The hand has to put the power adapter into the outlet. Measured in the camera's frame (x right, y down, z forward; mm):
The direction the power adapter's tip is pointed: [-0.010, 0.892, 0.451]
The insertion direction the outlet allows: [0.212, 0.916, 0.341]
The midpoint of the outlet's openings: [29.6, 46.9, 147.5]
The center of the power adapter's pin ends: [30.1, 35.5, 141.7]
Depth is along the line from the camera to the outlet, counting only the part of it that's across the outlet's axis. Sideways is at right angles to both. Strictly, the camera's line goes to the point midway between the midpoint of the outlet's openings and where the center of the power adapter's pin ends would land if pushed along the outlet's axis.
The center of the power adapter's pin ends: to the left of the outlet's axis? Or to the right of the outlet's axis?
right
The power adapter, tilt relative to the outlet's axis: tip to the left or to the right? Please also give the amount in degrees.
left, 13°
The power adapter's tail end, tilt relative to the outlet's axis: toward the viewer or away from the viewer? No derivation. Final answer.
toward
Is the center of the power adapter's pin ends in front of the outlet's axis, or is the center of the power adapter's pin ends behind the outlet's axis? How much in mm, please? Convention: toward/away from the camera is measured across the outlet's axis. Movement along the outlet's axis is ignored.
in front, 1.2 mm
